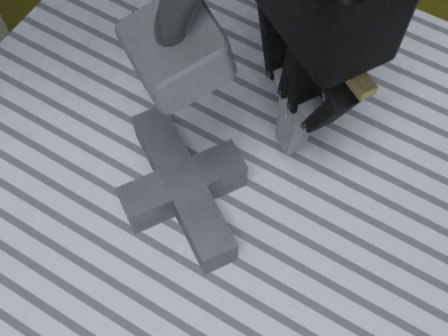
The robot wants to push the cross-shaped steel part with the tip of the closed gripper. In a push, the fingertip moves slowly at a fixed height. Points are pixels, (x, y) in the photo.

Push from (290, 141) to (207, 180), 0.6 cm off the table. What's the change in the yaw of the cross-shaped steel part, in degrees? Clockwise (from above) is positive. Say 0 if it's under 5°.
0
